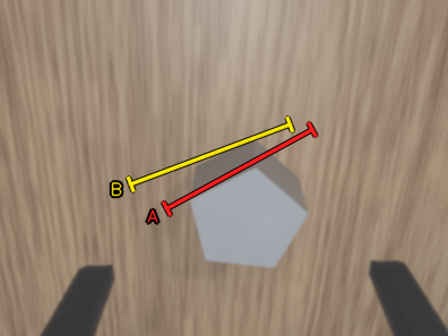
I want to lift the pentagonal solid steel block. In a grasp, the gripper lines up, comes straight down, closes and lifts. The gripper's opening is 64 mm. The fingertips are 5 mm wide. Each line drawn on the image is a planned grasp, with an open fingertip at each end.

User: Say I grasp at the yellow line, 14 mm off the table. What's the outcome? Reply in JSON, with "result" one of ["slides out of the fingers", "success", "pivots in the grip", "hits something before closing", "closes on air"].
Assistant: {"result": "closes on air"}
